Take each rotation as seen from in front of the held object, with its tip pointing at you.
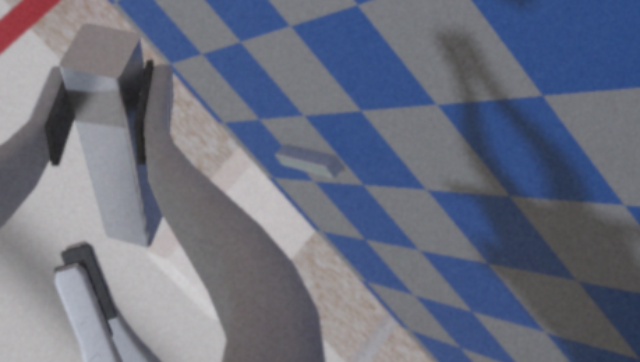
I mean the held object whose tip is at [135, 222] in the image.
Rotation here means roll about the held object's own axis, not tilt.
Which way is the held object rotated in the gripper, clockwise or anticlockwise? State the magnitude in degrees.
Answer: 17 degrees anticlockwise

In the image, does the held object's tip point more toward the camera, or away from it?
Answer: away

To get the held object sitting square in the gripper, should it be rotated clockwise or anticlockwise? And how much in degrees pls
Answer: 17 degrees clockwise
